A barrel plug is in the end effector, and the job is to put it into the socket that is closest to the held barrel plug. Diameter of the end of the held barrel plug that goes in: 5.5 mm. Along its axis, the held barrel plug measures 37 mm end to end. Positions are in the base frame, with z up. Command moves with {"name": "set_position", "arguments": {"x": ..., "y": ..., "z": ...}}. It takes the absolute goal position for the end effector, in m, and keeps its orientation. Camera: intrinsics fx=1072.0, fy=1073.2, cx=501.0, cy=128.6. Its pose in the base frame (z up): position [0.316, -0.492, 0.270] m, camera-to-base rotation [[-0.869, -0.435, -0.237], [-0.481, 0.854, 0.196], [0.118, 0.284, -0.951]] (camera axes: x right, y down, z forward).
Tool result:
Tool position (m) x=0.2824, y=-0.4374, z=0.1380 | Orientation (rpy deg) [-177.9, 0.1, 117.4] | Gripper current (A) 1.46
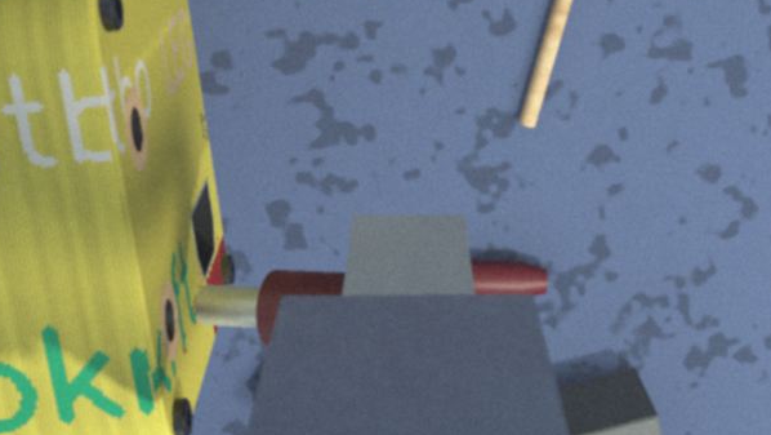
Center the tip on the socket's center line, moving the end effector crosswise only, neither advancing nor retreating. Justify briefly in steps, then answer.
Now at x=0.2824, y=-0.4374, z=0.1380
Move by x=0.0003, y=-0.0005, z=0.0053
x: 0.2824 + 0.0003 = 0.2827
y: -0.4374 - 0.0005 = -0.4379
z: 0.1380 + 0.0053 = 0.1433
Final answer: {"name": "set_position", "arguments": {"x": 0.2827, "y": -0.4379, "z": 0.1433}}
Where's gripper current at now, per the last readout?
1.46 A
